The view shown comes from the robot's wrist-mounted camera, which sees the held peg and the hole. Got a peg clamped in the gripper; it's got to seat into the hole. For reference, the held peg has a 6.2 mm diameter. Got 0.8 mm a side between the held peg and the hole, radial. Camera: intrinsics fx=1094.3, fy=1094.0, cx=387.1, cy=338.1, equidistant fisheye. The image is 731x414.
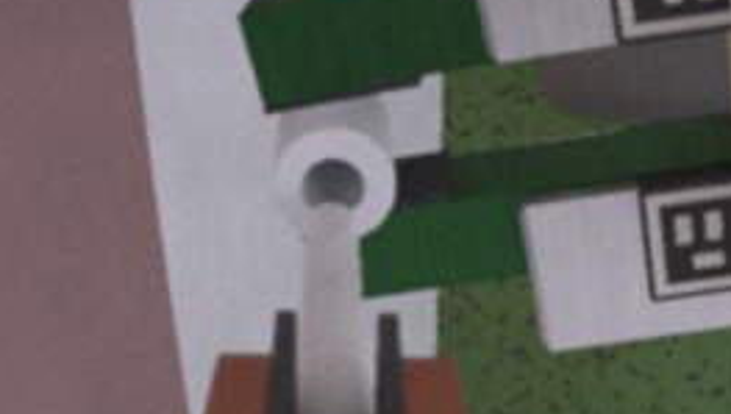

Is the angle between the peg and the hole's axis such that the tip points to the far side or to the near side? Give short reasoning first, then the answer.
If it were straight, the peg would be seen about 26° from end-on
It's seen about 21° from end-on
Its rear end leans 26 - 21 = 5° to the near side, so its tip points to the far side
Final answer: Far side
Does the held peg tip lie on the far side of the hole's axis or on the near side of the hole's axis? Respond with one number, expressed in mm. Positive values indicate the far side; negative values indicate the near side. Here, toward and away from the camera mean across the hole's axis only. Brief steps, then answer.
Tip at (331, 226), hole at (332, 187)
Gap along the axis ≈ 3.6 mm
Pushed straight in, it lands at (331, 213)
Its miss has a component of 25.6 px to the far side
Scale that way ≈ 7.37 px/mm
Offset = 25.6 / 7.37 = 3.5 mm
Final answer: 3.5
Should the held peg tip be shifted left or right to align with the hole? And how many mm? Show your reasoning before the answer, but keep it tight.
Tip at (331, 226), hole at (332, 187)
Gap along the axis ≈ 3.6 mm
Pushed straight in, it lands at (331, 213)
Its miss has a component of 1.7 px left
Scale that way ≈ 8.14 px/mm
Offset = 1.7 / 8.14 = 0.2 mm
Final answer: 0.2 mm right
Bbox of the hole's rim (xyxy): [301, 158, 364, 216]
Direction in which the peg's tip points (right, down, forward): [-0.05, -0.45, 0.89]
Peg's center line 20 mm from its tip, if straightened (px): (330, 310)
